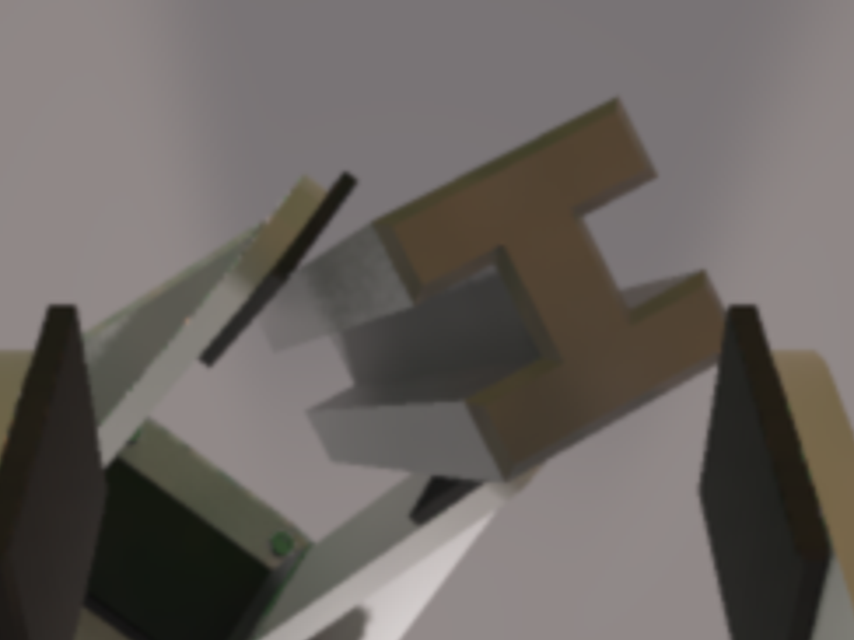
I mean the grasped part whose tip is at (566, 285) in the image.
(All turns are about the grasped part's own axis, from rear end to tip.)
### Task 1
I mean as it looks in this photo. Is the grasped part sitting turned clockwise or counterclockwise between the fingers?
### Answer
clockwise
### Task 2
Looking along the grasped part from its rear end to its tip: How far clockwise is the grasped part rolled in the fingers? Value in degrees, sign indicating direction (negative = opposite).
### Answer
-25.2
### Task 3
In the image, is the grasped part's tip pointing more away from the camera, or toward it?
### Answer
toward
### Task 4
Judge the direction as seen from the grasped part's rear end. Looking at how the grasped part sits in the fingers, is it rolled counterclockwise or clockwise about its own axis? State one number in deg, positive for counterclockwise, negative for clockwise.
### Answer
25.2
